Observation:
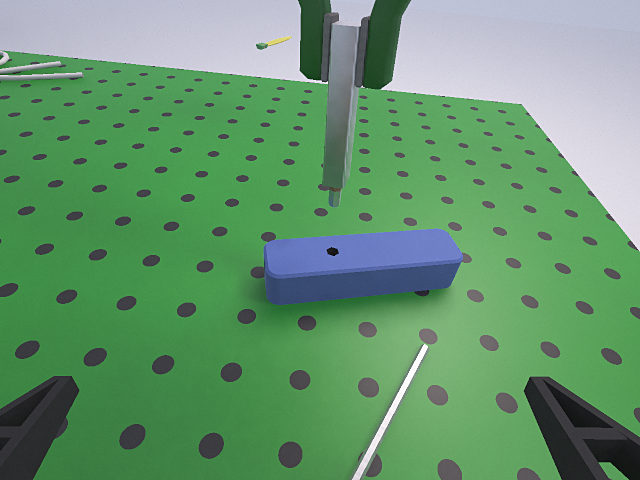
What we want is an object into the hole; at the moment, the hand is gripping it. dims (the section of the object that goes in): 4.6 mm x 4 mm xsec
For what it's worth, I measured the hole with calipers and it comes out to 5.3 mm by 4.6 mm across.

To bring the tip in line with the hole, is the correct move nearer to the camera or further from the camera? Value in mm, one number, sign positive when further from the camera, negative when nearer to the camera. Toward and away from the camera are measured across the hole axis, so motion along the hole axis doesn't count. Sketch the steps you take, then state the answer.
Tip at (334, 205), hole at (332, 251)
Gap along the axis ≈ 22.7 mm
Pushed straight in, it lands at (328, 250)
Its miss has a component of 0.3 px further from the camera
Scale that way ≈ 1.71 px/mm
Offset = 0.3 / 1.71 = 0.2 mm
=> -0.2
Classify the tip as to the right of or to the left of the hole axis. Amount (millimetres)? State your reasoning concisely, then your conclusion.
Tip at (334, 205), hole at (332, 251)
Gap along the axis ≈ 22.7 mm
Pushed straight in, it lands at (328, 250)
Its miss has a component of 4.1 px to the left
Scale that way ≈ 2.49 px/mm
Offset = 4.1 / 2.49 = 1.6 mm
=> Left, 1.6 mm
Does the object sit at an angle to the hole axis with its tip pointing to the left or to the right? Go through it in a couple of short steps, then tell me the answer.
Tip at (334, 205)
50 mm back along its center line: (346, 53)
If it were straight, that would be at (352, 58)
The difference has a component of 6.1 px to the left
At about 3.57 px/mm, that's 6.1 / 3.57 = 1.7 mm
Its top leans asin(1.7 / 50) = 2° that way, so its tip points to the right
=> Right
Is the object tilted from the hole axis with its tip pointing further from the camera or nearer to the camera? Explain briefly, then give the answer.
If it were straight, the object would be seen about 54° from end-on
It's seen about 60° from end-on
Its top leans 60 - 54 = 6° further from the camera, so its tip points nearer to the camera
=> Nearer
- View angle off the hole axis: 47°
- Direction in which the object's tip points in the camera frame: [-0.05, 0.81, 0.58]
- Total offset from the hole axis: 1.7 mm
